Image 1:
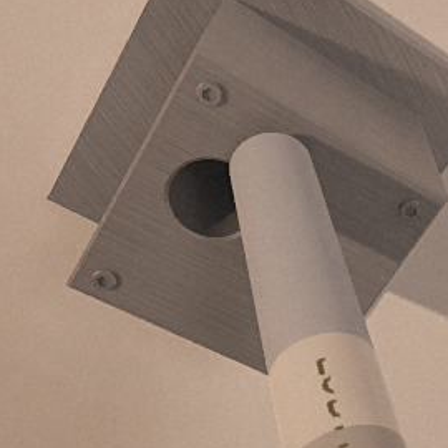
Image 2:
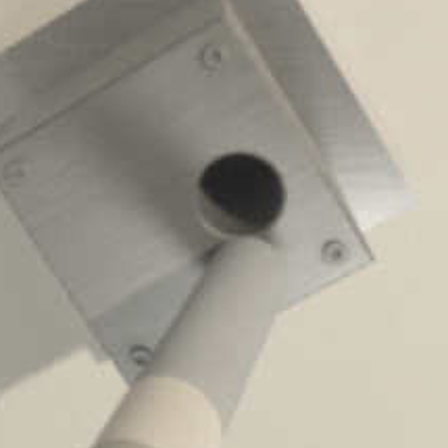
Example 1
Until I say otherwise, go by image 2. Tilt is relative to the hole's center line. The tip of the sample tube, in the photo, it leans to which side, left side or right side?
right
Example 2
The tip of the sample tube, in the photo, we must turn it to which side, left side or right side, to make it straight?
left
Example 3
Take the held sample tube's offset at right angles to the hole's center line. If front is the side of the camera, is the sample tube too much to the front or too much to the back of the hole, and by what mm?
Too much to the back, 13.7 mm.
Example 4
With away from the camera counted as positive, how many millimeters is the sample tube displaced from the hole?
13.7 mm
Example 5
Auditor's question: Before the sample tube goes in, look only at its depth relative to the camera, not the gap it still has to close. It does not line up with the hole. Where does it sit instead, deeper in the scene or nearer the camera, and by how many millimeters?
Deeper in the scene, 13.7 mm
